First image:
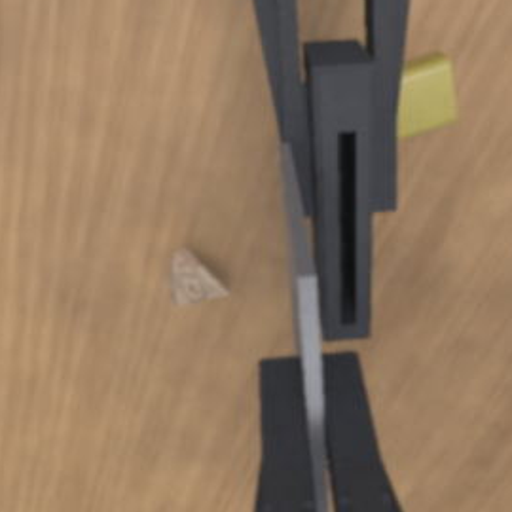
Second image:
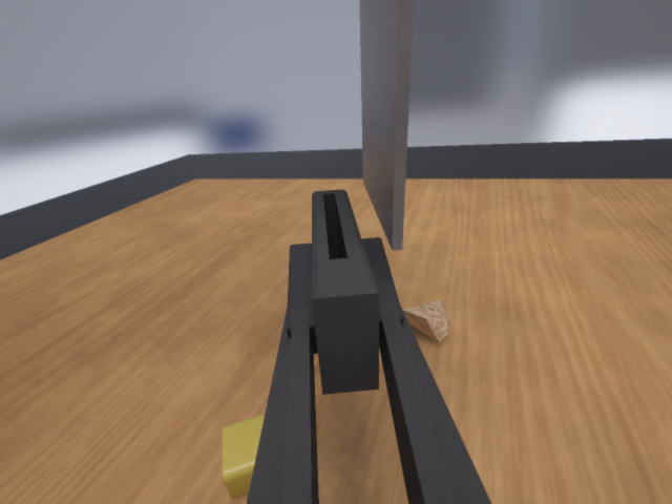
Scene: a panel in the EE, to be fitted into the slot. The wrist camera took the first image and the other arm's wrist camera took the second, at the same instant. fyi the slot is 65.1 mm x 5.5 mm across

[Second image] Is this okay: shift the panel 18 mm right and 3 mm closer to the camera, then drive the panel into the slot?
No. That move goes the wrong way. Swing the panel's rear end 3 deg farther from the camera, pivoting on its leading end. Shift the panel 18 mm left and 3 mm closer to the camera. Then guide it straight in.

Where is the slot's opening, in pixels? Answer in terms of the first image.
(347, 238)

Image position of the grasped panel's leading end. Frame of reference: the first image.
(291, 248)

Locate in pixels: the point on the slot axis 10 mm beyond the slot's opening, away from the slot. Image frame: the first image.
(352, 253)

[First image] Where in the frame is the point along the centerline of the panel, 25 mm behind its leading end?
(296, 283)

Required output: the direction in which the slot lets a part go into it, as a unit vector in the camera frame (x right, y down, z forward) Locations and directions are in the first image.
[-0.10, -0.62, 0.78]

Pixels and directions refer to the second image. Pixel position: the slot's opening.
(332, 219)

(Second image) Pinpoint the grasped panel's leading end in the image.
(378, 209)

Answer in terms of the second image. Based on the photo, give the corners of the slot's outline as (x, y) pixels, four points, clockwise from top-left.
(323, 194), (334, 193), (347, 258), (329, 259)

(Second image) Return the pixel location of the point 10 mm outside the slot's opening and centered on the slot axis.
(330, 193)

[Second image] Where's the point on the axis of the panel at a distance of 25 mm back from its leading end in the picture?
(379, 142)

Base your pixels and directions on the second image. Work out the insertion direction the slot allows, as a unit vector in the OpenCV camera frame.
[0.06, 0.89, 0.45]

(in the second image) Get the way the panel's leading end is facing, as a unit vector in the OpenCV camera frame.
[0.06, 0.86, 0.51]

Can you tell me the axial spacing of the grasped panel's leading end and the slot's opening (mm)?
2

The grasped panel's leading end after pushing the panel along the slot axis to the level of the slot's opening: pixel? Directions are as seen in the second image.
(378, 214)

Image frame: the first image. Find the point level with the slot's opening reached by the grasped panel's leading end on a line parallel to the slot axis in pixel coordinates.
(291, 245)
